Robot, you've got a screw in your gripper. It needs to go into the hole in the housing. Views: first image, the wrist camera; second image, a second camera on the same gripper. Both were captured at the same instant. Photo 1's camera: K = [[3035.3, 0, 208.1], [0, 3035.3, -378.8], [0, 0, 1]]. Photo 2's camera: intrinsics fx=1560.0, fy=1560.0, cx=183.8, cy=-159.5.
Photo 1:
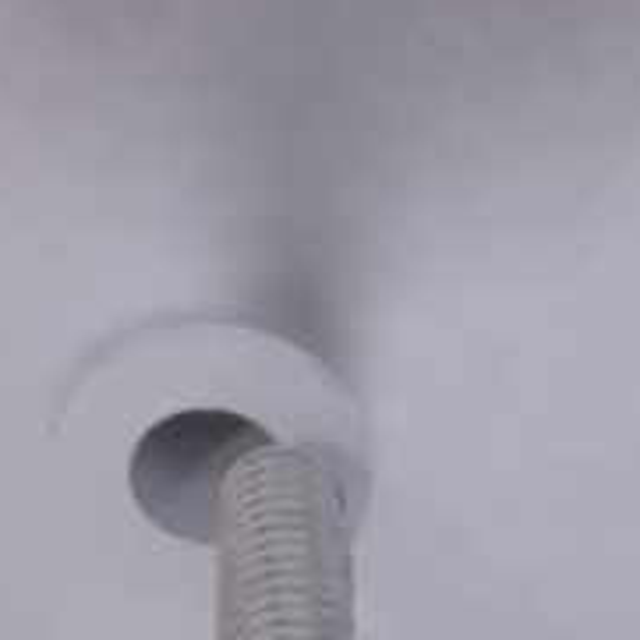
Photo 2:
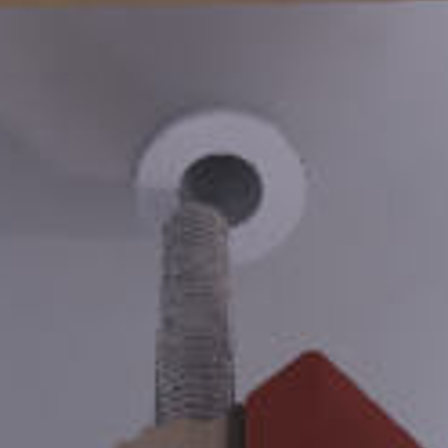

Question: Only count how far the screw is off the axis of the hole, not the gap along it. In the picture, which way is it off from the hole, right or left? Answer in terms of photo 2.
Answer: left
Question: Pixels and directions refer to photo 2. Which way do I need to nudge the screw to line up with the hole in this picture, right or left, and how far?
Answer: Right, 2.4 mm
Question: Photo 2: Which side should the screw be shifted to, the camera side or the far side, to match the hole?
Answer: The camera side, 2.5 mm.
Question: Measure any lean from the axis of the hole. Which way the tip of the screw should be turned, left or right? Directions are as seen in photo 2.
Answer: It should be turned to the left.
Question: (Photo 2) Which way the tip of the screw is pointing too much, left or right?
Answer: It points too much to the right.
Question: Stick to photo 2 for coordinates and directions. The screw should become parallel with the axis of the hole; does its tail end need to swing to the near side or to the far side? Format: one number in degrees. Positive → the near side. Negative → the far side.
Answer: 3
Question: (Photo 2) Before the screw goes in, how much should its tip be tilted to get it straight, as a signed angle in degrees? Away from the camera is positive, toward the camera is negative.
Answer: +3°
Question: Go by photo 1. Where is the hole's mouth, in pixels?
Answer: (209, 477)
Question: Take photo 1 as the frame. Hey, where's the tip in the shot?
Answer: (282, 496)
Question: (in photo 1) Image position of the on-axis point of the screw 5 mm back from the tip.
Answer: (284, 565)
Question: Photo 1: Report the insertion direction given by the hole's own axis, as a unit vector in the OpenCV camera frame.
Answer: [0.07, -0.35, 0.94]
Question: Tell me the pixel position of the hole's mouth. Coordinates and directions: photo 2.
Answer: (220, 191)
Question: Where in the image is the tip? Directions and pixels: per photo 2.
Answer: (195, 230)
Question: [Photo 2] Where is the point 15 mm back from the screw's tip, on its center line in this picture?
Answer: (195, 340)
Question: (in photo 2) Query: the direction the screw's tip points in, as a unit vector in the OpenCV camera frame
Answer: [0.01, -0.33, 0.94]
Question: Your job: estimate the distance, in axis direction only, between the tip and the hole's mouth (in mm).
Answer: 2.0
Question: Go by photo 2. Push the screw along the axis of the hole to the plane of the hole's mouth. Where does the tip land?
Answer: (194, 219)
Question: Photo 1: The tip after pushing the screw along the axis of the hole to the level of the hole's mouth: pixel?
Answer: (284, 470)
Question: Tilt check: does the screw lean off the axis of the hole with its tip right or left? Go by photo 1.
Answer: Left
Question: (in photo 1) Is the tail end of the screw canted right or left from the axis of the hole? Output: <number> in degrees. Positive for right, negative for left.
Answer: 3
